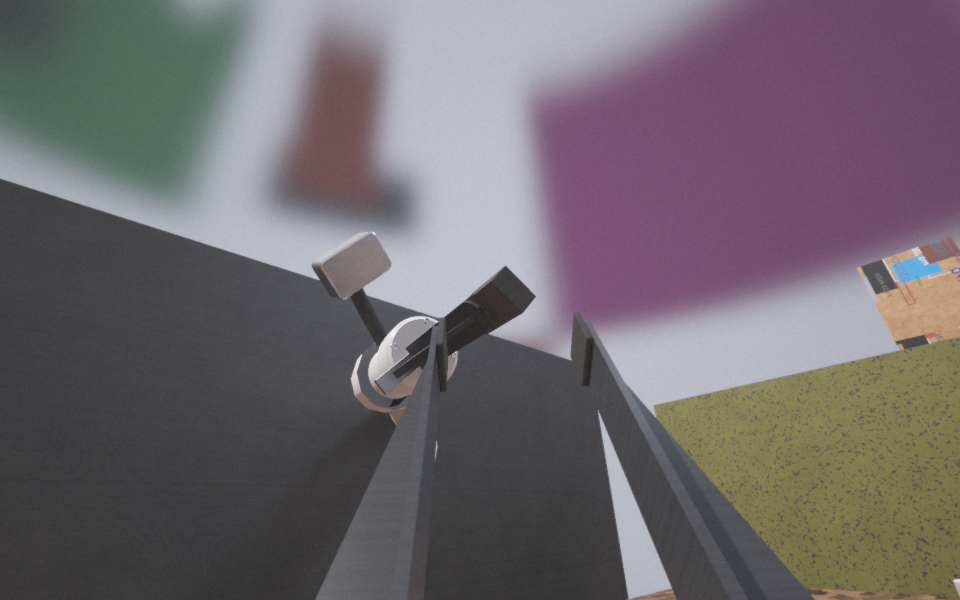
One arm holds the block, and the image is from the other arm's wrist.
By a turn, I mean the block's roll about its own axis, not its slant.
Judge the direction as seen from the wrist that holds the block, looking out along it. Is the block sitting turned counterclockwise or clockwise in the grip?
Clockwise
